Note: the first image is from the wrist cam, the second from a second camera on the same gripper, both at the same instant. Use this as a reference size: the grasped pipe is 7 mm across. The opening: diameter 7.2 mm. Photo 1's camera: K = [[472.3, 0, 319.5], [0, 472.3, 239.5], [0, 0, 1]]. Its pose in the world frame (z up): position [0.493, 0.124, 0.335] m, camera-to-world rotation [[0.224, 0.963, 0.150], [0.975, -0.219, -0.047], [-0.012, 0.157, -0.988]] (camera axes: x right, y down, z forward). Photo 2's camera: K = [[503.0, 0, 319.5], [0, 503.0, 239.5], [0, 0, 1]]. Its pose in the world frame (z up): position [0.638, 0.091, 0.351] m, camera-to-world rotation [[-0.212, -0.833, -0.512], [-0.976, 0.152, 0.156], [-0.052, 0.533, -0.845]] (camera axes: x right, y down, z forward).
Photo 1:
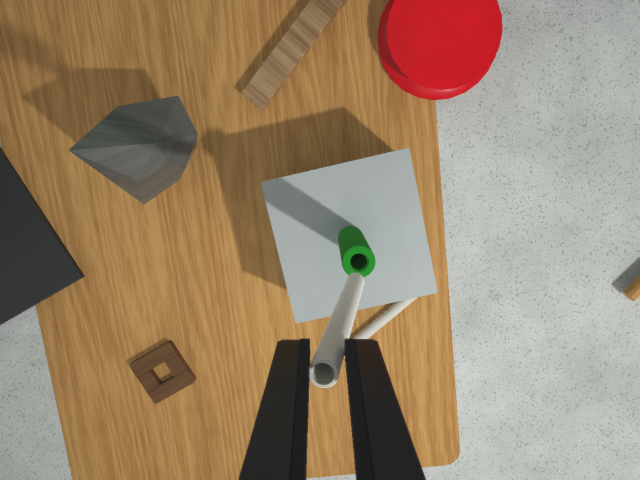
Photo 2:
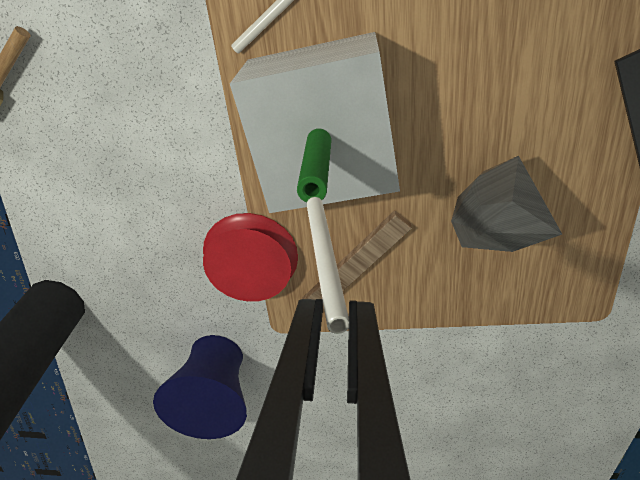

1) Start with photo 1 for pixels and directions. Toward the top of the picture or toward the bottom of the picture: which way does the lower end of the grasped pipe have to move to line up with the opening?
Up
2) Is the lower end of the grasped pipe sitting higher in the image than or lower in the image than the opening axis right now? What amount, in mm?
3.4 mm lower
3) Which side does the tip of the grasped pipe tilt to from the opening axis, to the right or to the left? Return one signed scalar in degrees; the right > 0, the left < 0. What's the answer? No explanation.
9
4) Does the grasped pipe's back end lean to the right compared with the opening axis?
No
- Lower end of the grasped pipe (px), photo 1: x=355, y=281
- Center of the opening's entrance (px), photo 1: x=358, y=262
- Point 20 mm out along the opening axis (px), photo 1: x=362, y=272
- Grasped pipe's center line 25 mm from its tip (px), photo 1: x=348, y=300
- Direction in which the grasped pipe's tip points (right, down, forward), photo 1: [0.16, -0.17, 0.97]
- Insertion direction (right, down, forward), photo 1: [0.01, -0.16, 0.99]
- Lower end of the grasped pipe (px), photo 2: x=314, y=204
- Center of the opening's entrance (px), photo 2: x=311, y=190
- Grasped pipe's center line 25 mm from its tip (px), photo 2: x=320, y=233
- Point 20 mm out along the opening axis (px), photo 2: x=308, y=210
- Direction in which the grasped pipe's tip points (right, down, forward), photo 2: [-0.10, -0.52, 0.85]
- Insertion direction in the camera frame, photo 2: [0.05, -0.53, 0.84]
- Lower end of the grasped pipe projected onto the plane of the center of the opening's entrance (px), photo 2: x=317, y=184
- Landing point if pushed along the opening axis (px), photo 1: x=352, y=269
